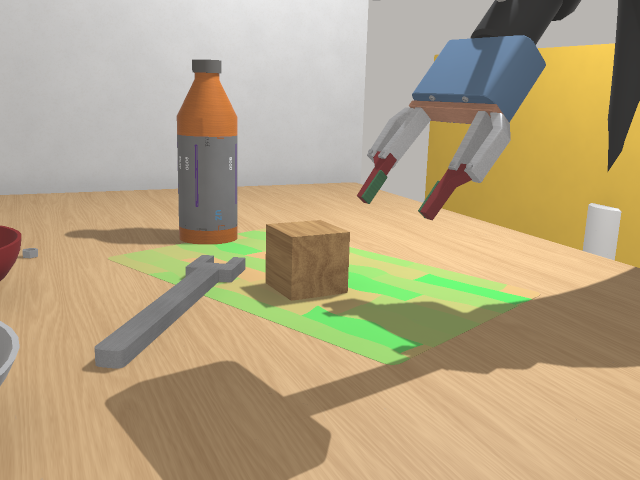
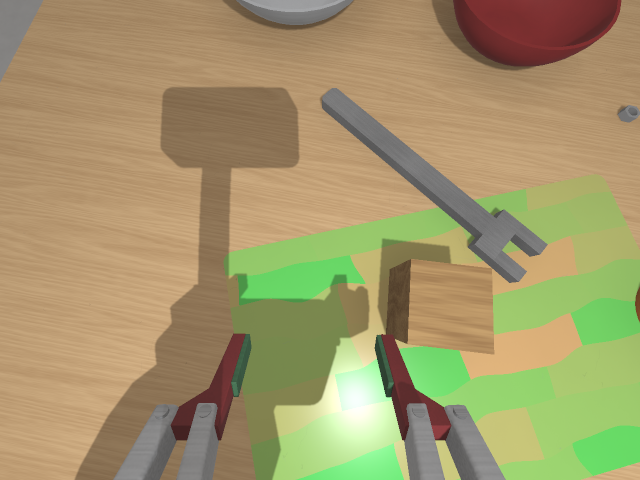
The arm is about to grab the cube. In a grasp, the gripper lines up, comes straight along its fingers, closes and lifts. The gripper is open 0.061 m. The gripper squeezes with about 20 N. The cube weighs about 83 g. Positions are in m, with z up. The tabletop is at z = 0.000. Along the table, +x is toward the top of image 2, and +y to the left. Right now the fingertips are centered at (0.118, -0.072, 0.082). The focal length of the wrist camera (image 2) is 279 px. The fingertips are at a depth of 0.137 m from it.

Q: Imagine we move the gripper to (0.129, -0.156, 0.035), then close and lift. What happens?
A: It's held firmly, and lifts cleanly.

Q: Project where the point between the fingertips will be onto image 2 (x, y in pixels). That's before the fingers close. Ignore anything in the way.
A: (438, 314)

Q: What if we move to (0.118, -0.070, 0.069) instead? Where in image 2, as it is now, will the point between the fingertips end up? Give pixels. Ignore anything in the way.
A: (308, 337)
